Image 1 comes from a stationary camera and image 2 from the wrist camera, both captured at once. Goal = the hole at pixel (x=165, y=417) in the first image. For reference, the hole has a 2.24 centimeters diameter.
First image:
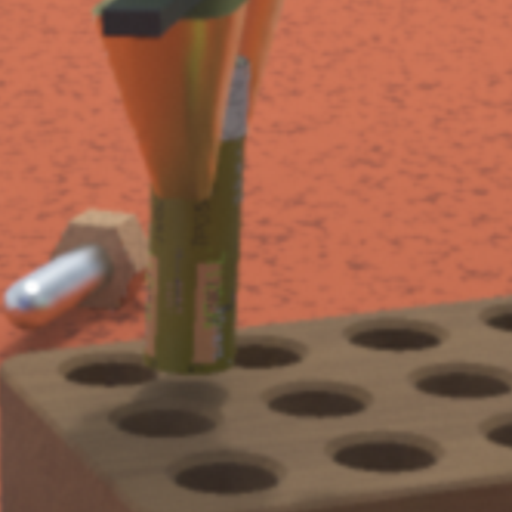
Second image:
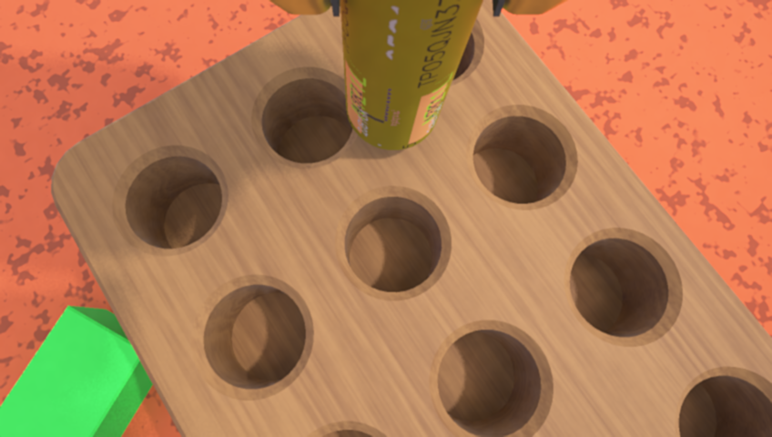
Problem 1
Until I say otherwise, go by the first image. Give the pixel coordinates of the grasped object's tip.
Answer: (189, 363)

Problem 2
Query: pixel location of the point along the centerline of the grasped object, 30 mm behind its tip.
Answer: (194, 235)

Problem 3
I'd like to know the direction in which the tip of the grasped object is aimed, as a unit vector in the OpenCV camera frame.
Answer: [-0.01, 0.93, 0.37]

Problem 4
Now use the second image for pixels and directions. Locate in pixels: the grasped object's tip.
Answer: (392, 107)

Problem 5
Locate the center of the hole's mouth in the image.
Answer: (306, 116)

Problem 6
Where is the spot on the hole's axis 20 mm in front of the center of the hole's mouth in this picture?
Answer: (292, 73)

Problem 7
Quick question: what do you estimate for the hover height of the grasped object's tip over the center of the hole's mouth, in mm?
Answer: 6.3 mm

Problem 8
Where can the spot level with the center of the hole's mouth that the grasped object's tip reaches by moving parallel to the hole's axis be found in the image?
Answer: (391, 118)

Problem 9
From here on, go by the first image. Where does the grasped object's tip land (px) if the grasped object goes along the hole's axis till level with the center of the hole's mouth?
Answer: (188, 389)

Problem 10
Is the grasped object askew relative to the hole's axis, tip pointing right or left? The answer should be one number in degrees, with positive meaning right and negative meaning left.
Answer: -2.0

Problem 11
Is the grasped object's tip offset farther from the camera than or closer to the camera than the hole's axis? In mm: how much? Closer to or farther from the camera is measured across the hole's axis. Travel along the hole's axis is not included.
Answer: farther, 19.7 mm

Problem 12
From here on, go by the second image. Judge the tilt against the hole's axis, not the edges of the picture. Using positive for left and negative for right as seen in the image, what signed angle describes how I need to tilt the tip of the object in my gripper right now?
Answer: -1.9°

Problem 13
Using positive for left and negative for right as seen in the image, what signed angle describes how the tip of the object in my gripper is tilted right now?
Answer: 1.9°
